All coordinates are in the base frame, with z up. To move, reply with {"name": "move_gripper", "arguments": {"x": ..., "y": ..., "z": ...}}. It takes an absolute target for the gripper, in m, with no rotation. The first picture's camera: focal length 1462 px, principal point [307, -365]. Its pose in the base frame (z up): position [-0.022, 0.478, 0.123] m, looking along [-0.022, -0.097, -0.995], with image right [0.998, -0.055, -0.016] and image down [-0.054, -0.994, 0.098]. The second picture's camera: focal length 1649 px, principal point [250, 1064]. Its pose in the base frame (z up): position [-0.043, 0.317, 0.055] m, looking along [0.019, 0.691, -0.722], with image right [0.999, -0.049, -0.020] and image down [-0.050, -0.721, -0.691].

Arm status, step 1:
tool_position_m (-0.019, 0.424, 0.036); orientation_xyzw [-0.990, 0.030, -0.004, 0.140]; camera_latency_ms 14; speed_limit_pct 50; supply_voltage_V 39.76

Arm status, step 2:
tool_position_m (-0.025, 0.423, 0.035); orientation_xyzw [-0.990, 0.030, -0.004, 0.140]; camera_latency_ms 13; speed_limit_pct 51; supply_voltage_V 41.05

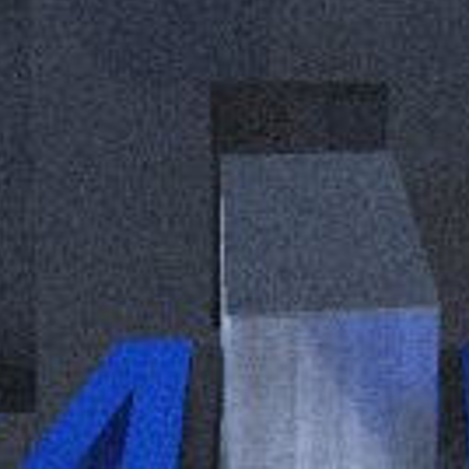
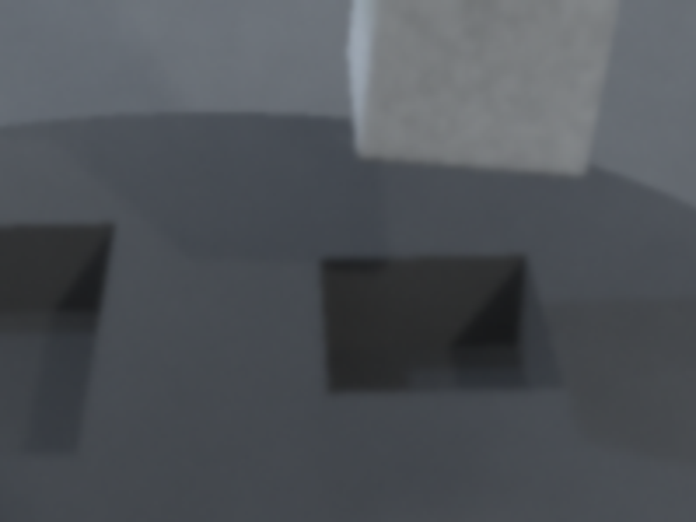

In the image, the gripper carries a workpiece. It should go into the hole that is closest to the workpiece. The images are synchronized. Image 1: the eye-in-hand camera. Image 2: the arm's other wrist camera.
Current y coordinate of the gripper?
0.423
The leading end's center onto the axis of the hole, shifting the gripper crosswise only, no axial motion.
{"name": "move_gripper", "arguments": {"x": -0.026, "y": 0.423, "z": 0.035}}
